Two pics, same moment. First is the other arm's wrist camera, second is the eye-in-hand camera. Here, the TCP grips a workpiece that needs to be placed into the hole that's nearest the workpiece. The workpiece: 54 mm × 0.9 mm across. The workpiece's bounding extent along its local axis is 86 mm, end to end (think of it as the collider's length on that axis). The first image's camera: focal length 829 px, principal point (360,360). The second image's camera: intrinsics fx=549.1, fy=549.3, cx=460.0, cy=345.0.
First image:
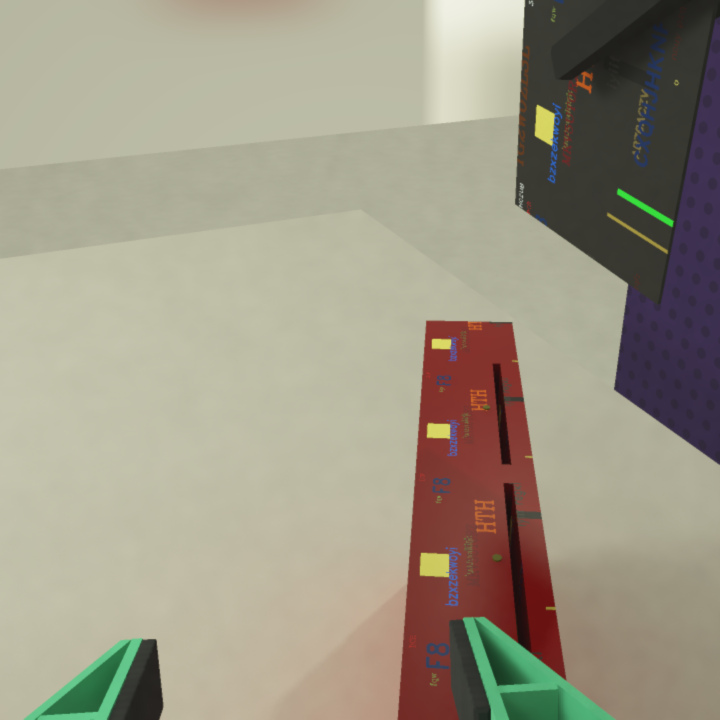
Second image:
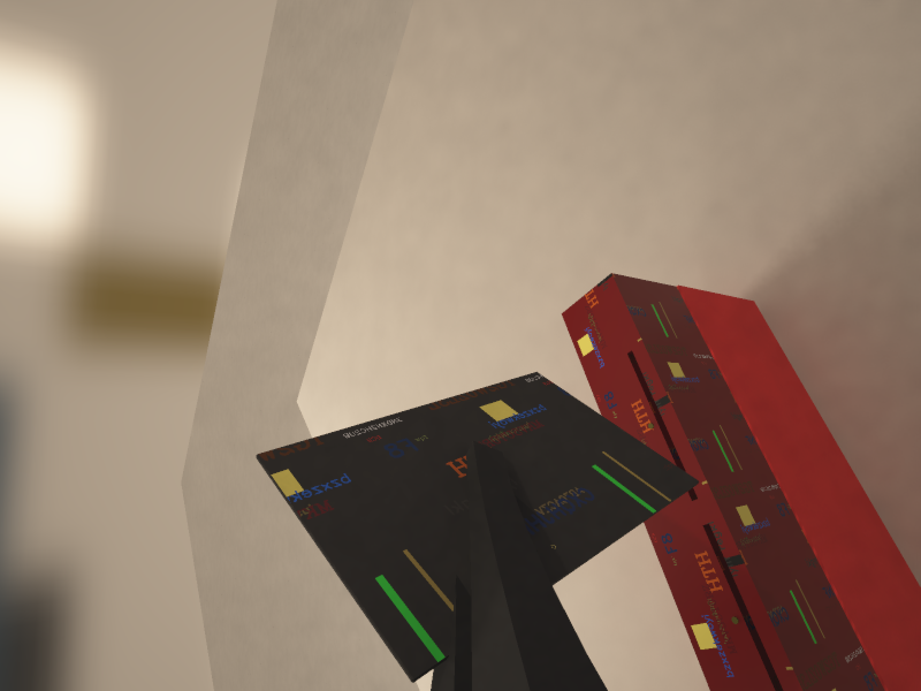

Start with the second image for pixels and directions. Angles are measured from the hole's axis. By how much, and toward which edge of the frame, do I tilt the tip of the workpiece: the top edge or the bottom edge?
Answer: 13° toward the bottom edge
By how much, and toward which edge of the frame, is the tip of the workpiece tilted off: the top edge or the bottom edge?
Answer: 13° toward the top edge
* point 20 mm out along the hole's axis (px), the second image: (623,422)
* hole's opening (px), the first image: (500,408)
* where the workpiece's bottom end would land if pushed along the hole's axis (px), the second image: (707,417)
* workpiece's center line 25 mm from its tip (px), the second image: (549,447)
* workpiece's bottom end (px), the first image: (581,249)
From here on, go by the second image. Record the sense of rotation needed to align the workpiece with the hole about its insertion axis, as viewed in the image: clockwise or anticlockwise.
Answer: clockwise
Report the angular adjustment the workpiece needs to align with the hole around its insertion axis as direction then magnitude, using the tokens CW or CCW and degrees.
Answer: CW 32
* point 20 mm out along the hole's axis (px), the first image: (505,344)
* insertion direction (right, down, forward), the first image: [0.02, 0.89, 0.45]
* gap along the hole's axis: 49.0 mm
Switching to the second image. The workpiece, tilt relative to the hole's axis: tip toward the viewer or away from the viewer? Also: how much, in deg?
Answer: 3 deg away
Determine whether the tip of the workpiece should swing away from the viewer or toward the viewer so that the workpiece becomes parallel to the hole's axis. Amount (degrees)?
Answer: 3 deg toward
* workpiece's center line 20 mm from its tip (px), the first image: (589,176)
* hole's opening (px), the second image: (660,421)
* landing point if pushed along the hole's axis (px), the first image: (563,421)
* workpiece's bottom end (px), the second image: (608,421)
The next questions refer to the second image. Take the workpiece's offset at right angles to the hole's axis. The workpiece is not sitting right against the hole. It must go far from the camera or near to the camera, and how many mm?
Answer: Far from the camera, by 17.4 mm.
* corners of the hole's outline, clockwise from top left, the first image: (492,363), (500,363), (511,464), (501,464)
